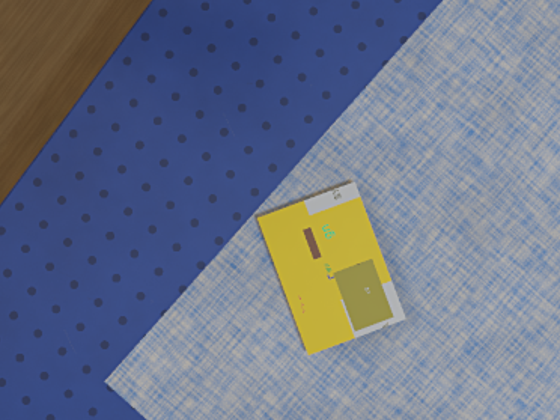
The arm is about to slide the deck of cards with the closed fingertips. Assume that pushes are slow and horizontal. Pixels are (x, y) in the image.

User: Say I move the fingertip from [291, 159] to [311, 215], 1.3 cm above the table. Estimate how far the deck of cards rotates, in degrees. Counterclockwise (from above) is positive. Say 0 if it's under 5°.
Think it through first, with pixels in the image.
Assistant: In the image, it goes mostly down.
The center of mass is at [332, 267].
The push's line passes through the center of mass.
Pushing down, through the center of mass, slides it with almost no turn.
Answer: 0
